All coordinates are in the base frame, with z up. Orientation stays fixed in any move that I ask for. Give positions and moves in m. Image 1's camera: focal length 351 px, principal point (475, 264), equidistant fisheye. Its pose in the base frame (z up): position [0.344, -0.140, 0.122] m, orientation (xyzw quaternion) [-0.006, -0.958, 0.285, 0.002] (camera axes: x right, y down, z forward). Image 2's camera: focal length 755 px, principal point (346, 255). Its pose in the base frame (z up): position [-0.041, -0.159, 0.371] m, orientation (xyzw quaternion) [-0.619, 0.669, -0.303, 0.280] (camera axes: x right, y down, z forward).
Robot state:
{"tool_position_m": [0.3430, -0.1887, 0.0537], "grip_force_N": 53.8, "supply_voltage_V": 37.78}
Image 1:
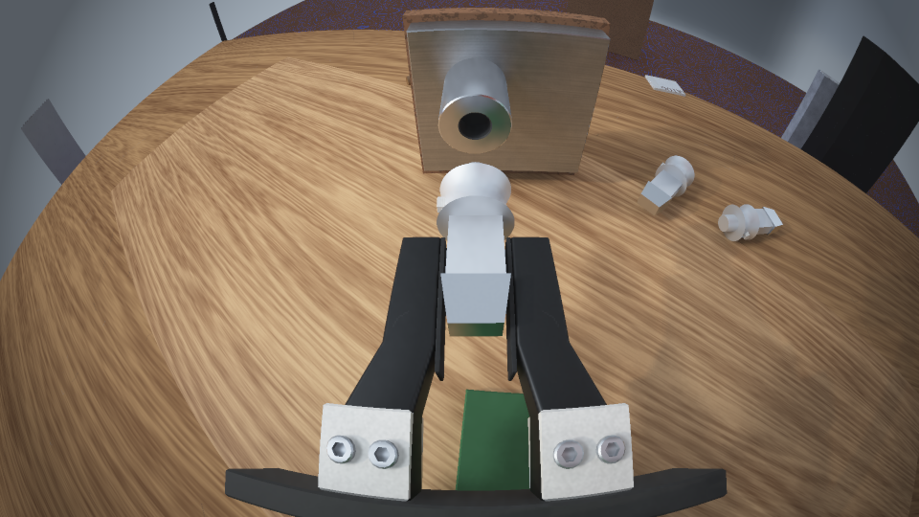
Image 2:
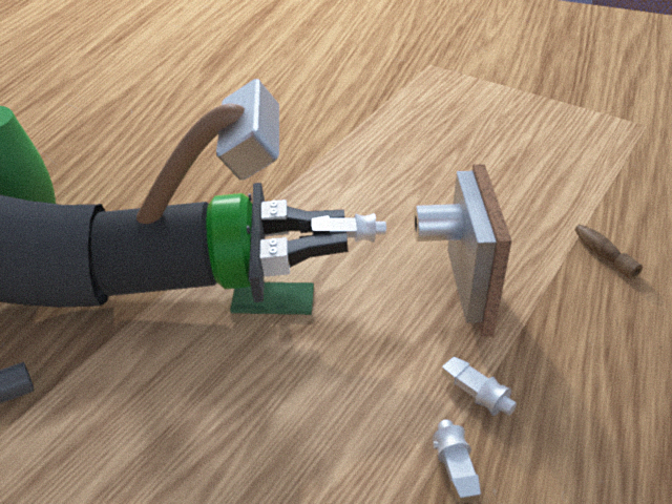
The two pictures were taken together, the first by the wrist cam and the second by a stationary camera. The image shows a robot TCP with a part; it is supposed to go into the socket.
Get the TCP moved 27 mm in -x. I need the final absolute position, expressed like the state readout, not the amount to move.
[0.3160, -0.1887, 0.0537]
